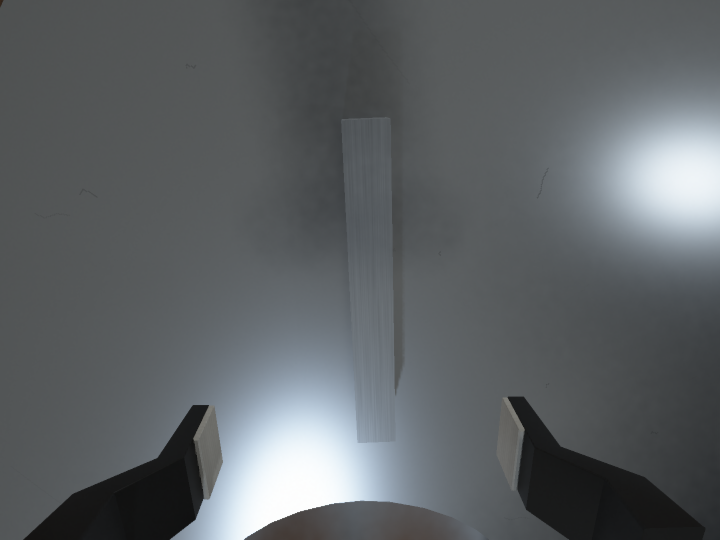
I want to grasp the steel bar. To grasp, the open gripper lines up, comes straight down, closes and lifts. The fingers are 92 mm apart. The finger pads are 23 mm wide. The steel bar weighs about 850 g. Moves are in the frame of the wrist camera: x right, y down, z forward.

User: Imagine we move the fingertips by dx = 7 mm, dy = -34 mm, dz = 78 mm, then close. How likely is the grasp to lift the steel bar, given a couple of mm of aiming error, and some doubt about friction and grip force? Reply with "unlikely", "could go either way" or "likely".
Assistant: unlikely
